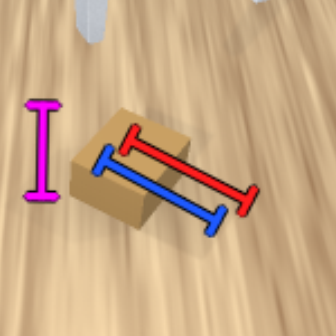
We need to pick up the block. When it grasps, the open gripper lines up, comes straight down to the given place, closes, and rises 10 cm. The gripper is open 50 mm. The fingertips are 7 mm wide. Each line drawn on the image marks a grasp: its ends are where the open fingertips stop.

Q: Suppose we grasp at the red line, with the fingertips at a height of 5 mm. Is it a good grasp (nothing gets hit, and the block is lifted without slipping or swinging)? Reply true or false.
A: false
